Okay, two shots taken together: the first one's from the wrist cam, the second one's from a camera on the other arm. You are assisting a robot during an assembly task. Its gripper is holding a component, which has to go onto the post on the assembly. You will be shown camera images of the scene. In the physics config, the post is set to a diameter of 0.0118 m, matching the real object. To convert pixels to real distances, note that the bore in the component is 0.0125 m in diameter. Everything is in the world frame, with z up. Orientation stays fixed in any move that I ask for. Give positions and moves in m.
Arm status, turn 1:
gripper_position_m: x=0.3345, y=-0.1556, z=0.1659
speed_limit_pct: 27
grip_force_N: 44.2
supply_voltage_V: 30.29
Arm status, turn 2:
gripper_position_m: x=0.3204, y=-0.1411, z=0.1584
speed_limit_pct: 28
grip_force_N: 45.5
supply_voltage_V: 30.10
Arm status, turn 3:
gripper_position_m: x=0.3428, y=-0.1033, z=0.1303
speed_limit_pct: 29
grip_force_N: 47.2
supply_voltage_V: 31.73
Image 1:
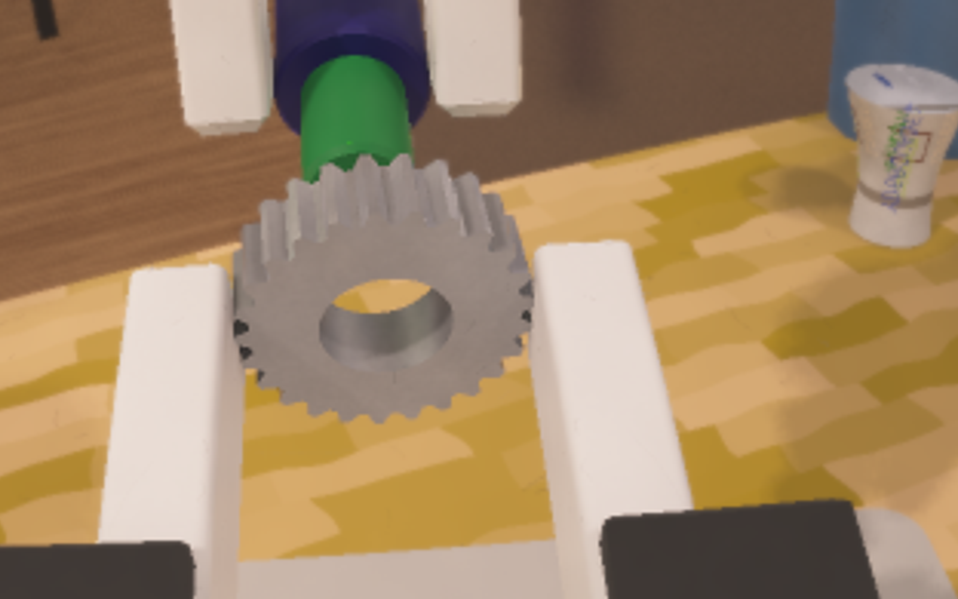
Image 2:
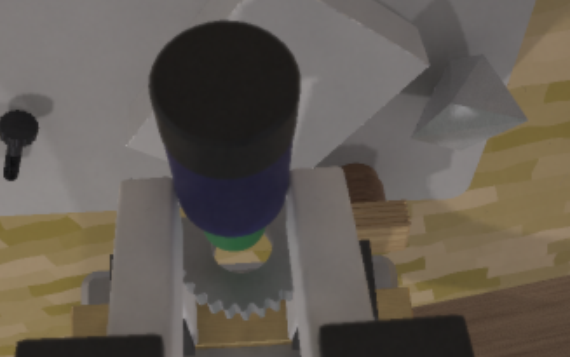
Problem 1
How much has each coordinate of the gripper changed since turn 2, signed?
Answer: x=0.0224, y=0.0378, z=-0.0281
